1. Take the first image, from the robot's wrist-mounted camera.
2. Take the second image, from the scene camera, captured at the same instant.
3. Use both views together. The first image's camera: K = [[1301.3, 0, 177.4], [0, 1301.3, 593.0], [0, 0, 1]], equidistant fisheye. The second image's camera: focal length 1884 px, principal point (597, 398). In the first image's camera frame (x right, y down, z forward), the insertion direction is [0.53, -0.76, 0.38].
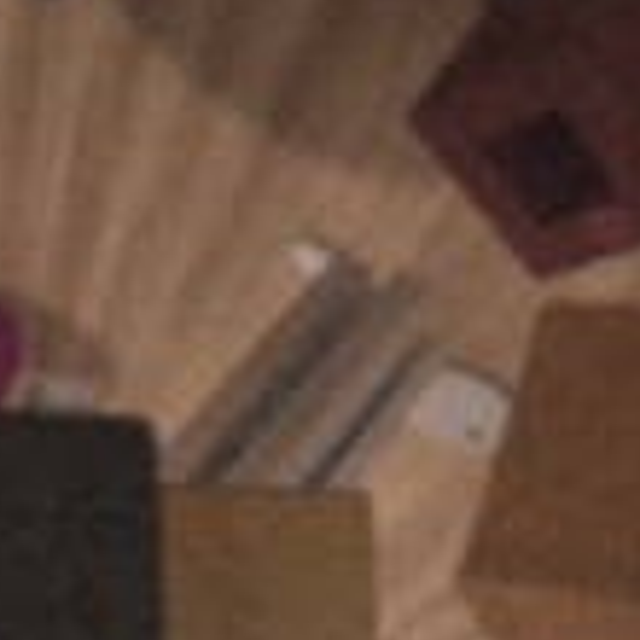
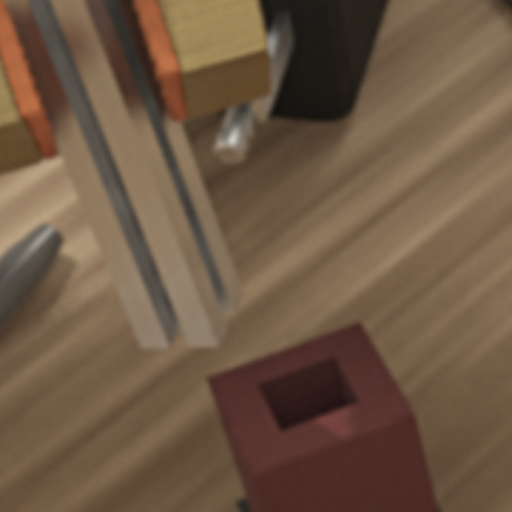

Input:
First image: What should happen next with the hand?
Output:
Swing the held part's rear end 4.0° to the right, pivoting on its tip. Roll it 33.9° anticlockwise, as seen from its rear end. Move the held part 0.0049 m to the right and 0.0098 m nearer to the camera. Then guide it straight in.
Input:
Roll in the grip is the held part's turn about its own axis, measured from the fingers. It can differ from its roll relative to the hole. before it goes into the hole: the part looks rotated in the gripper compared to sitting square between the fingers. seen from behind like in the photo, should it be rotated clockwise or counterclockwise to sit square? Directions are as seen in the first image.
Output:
counterclockwise
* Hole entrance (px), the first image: (550, 170)
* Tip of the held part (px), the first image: (392, 309)
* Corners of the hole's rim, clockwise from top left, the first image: (475, 144), (558, 107), (626, 199), (542, 229)
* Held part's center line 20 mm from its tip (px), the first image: (267, 458)
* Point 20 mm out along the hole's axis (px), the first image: (461, 309)
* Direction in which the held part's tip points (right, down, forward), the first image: [0.59, -0.72, 0.36]
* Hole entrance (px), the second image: (308, 393)
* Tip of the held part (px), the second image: (193, 322)
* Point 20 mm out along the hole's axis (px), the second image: (272, 270)
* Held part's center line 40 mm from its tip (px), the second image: (79, 31)
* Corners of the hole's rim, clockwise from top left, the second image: (257, 384), (334, 356), (359, 402), (280, 431)
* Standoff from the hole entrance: 0.0164 m
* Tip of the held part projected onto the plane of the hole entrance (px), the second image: (226, 421)
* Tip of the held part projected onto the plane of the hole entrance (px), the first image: (466, 201)
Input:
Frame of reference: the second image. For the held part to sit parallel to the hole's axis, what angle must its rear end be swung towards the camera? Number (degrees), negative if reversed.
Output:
3.0
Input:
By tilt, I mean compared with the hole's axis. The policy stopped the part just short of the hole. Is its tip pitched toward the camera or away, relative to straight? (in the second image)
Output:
Its tip is pitched toward the camera.
